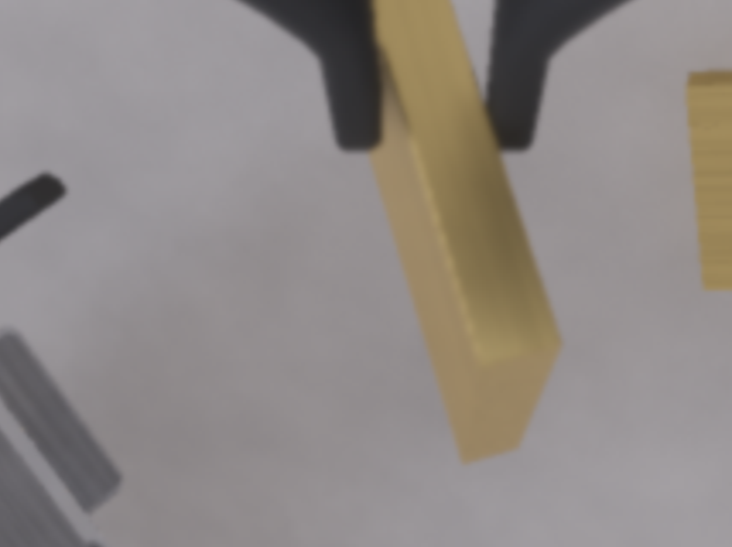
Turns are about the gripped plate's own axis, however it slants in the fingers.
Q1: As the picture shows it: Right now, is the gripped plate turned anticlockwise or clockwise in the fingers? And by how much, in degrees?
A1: 16 degrees anticlockwise
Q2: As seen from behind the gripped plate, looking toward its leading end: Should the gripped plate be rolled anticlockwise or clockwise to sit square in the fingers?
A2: clockwise
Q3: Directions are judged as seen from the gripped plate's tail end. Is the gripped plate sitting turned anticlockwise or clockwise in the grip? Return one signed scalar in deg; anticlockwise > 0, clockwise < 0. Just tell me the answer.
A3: 16
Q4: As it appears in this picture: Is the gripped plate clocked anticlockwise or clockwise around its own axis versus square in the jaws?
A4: anticlockwise
